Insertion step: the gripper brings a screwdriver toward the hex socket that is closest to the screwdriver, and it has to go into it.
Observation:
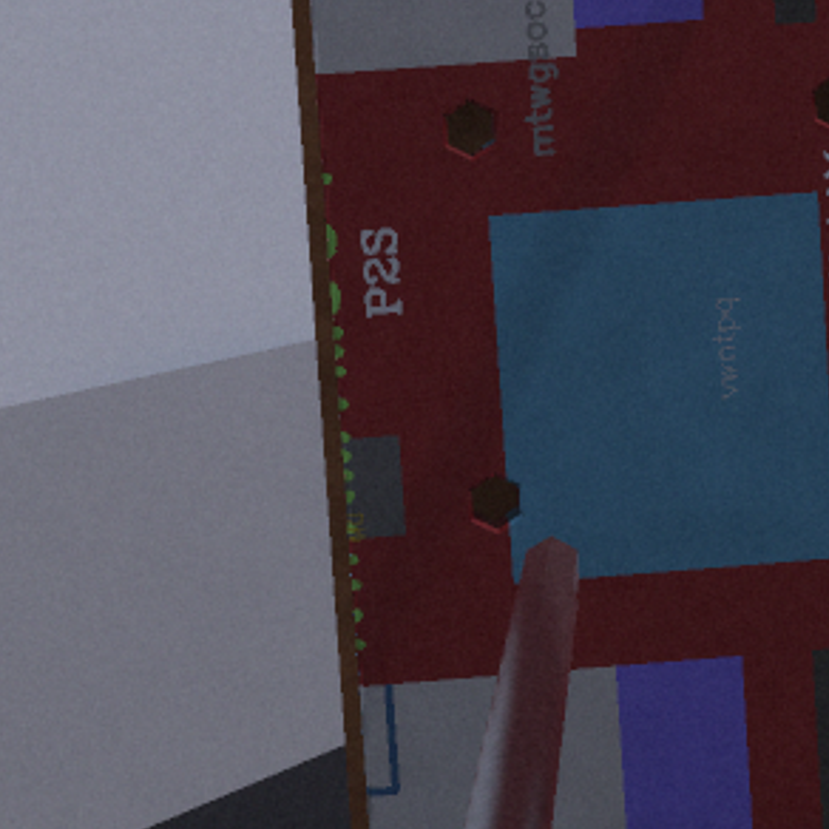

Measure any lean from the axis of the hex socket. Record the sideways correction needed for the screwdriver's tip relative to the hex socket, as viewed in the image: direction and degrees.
Left, 9.3°
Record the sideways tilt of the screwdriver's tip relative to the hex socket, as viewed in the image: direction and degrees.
Right, 9.3°
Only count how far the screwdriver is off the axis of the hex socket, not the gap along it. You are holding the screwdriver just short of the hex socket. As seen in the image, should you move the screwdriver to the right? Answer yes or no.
No
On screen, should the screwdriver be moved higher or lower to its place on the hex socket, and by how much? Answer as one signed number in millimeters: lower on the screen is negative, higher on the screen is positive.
-2.2 mm
